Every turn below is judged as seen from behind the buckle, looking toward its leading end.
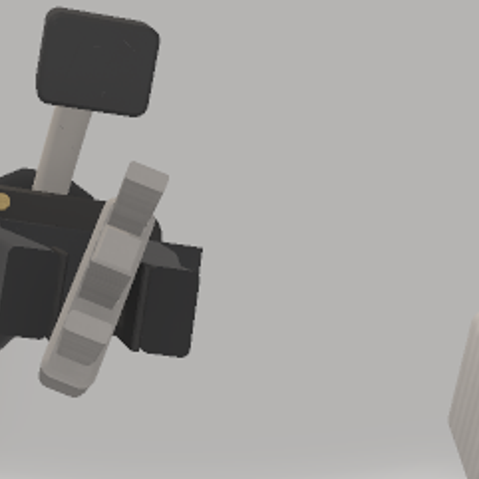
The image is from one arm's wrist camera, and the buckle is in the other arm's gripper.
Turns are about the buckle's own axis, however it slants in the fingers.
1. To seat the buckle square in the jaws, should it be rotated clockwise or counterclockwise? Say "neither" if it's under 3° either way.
Clockwise
